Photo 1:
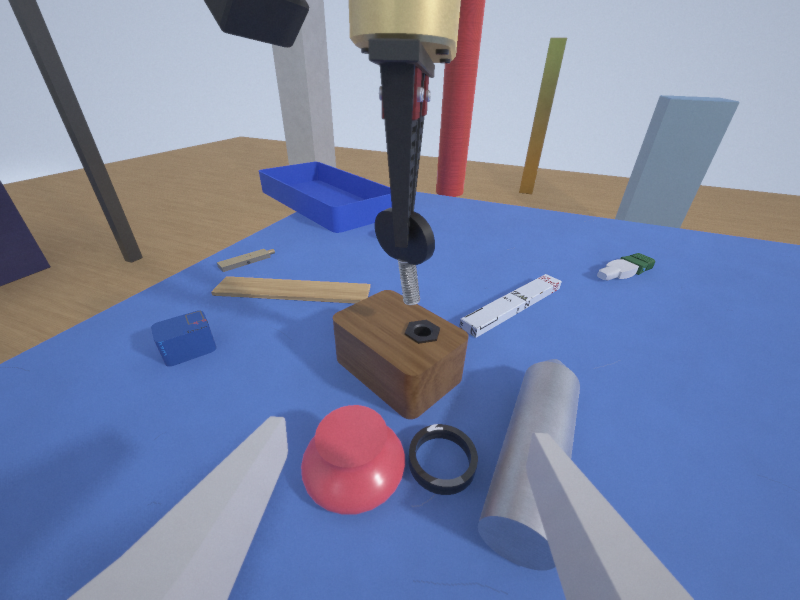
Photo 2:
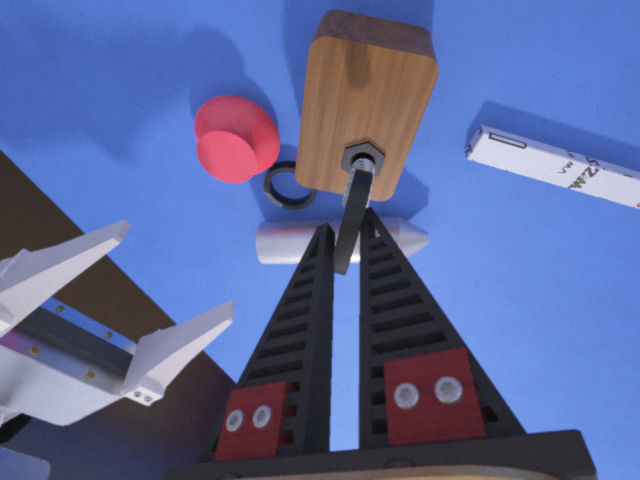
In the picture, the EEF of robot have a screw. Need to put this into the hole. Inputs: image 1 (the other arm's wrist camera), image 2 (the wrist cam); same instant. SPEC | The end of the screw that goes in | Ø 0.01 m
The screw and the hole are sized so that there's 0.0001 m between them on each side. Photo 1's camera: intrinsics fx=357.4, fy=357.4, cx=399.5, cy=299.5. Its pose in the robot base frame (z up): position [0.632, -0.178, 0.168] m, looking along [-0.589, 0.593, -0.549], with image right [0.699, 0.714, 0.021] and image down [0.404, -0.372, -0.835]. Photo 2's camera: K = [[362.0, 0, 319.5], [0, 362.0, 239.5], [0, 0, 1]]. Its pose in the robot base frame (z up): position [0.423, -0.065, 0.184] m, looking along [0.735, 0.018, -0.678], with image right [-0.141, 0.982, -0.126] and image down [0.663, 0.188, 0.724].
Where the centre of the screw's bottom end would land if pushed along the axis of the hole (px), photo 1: [410, 324]
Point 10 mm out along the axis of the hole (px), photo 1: [423, 316]
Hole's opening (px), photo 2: [362, 162]

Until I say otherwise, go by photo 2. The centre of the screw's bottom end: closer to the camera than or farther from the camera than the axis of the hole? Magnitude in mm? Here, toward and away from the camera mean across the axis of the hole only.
8.9 mm closer
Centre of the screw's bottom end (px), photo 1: [411, 300]
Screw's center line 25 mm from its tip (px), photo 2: [356, 199]
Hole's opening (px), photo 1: [422, 330]
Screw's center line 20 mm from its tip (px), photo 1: [408, 270]
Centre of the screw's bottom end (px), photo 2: [363, 168]
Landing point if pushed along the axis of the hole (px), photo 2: [365, 146]
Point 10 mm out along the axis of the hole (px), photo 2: [361, 175]

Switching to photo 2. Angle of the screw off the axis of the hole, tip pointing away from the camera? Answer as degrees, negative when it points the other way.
+7

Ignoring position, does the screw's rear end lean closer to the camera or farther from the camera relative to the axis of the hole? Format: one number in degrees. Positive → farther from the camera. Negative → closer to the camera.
-7

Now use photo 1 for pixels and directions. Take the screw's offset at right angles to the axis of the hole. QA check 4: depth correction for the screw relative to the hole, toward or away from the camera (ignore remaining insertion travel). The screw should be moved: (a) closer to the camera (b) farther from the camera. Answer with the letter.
a
